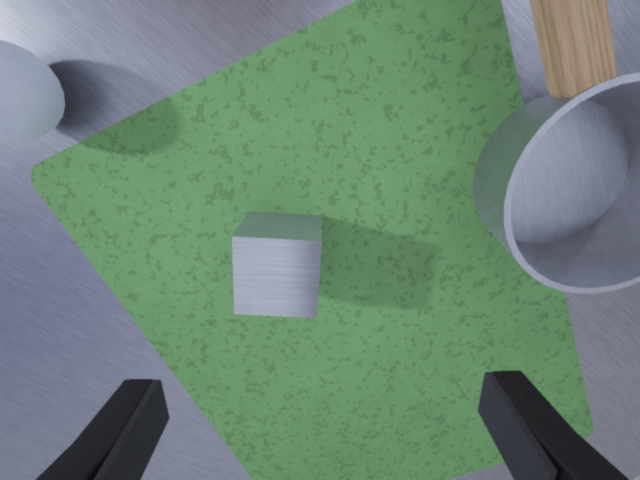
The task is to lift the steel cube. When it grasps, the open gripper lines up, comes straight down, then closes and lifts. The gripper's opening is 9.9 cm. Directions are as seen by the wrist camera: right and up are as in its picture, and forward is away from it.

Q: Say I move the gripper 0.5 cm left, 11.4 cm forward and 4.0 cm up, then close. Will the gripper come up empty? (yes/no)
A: no

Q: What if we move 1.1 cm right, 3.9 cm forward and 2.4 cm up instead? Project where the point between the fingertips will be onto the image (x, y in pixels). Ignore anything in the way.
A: [349, 297]

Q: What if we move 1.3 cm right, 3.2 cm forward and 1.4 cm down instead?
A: [353, 395]
